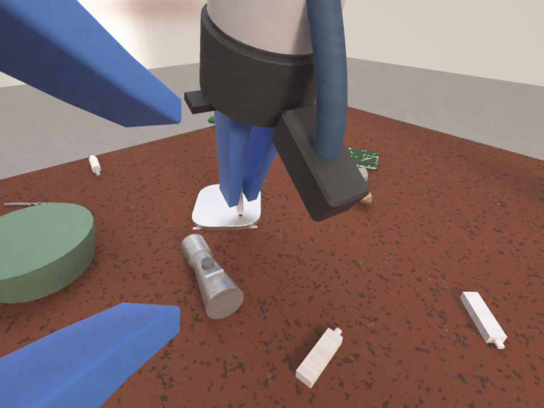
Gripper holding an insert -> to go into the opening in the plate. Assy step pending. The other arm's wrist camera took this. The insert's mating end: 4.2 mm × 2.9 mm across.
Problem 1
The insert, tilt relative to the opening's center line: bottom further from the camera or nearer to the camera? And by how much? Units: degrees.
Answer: Can't tell exactly from this view: somewhere between 14 degrees nearer and 16 degrees further. I'd look again from closer, or from another side.
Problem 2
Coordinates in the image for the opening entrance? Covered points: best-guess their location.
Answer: (240, 215)
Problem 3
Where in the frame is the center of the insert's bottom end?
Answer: (240, 213)
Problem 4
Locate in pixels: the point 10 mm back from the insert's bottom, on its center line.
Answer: (239, 204)
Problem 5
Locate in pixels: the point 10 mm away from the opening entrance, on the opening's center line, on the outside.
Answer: (239, 206)
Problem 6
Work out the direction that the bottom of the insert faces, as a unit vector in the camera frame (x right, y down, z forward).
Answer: [0.00, 0.83, 0.55]
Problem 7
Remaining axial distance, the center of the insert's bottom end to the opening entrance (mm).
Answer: 2.4 mm
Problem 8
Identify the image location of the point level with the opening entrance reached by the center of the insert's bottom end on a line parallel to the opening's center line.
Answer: (240, 215)
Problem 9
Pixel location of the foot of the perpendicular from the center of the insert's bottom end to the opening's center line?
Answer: (240, 213)
